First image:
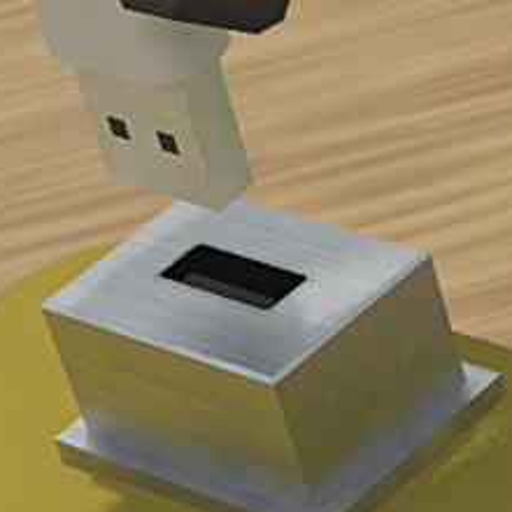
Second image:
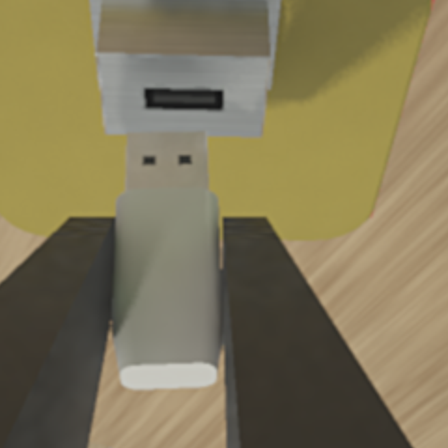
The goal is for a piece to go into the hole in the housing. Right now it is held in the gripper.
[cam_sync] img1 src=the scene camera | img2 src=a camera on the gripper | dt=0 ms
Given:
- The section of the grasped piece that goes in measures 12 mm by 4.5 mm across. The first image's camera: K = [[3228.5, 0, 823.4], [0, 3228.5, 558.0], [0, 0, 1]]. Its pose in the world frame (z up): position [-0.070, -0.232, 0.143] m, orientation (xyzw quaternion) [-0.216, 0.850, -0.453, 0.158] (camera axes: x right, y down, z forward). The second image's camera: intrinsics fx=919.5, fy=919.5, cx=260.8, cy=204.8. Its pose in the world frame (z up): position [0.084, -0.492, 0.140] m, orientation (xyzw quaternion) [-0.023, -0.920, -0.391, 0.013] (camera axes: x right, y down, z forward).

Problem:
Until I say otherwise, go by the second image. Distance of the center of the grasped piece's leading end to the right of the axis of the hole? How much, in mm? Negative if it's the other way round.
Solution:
-2.4

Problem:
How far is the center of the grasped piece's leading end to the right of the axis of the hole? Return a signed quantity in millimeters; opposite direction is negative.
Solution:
-2.4

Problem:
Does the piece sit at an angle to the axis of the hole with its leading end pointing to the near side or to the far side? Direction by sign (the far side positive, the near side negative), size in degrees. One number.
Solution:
0.2

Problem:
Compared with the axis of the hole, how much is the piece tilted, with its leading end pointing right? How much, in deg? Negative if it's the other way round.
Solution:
-1.8

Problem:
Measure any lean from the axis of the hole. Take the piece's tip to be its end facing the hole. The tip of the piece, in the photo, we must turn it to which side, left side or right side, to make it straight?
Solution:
right
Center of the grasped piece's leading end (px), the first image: (182, 181)
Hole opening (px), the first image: (233, 276)
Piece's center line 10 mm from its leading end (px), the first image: (148, 72)
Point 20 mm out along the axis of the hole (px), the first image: (161, 60)
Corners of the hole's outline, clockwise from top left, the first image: (156, 276), (199, 242), (310, 277), (268, 312)
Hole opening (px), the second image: (184, 99)
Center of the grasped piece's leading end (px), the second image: (167, 140)
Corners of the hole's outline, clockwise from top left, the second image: (143, 87), (224, 89), (223, 110), (144, 109)
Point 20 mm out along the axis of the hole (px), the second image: (181, 201)
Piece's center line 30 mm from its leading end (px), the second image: (168, 313)
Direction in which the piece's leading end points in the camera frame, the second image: [-0.06, -0.81, 0.58]
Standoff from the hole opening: 8.4 mm
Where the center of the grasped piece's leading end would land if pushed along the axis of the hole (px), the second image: (168, 98)
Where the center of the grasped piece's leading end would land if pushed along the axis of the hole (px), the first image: (211, 270)

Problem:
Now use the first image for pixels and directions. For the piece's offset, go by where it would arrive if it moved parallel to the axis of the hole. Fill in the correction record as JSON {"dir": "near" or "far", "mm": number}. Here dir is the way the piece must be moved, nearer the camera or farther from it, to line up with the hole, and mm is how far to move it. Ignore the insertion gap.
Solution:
{"dir": "near", "mm": 1.9}
